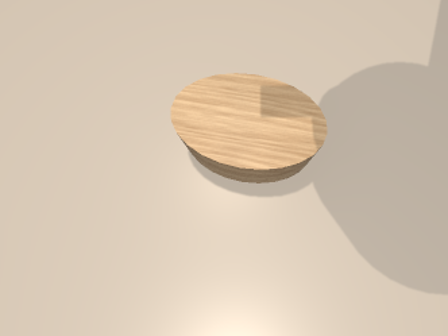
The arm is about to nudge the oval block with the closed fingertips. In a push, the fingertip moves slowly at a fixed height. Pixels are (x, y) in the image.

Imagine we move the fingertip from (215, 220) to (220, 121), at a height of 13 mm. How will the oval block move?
It slides, and turns clockwise by about 30° (seen from above).

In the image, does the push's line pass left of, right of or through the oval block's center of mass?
Left of it

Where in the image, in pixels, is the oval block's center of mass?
(248, 134)

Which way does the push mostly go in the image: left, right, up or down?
up
